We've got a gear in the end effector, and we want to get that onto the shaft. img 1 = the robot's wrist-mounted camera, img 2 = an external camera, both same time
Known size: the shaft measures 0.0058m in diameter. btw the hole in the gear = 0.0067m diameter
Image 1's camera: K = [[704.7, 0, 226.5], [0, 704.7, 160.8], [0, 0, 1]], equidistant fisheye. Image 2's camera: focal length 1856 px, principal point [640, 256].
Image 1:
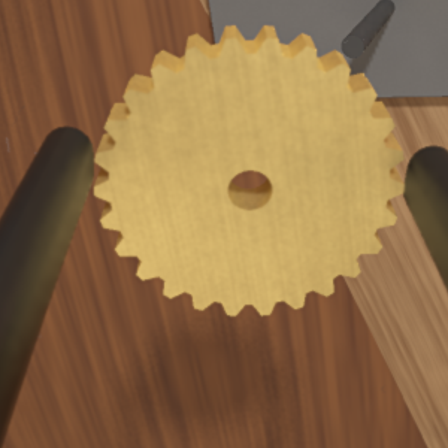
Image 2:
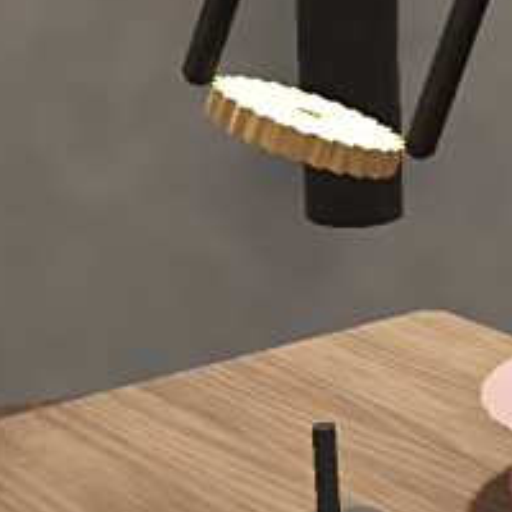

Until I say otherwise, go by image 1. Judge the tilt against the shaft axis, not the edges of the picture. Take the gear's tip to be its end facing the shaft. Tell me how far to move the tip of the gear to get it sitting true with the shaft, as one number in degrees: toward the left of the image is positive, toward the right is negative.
-21°
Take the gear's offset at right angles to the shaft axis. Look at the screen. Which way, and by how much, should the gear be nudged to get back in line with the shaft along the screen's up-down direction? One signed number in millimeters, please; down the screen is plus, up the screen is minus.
-2.4 mm
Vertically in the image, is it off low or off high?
Low
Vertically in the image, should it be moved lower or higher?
Higher
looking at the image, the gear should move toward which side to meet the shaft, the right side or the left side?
the right side
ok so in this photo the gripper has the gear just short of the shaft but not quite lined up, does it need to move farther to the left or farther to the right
farther to the right
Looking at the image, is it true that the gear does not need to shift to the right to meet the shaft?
No
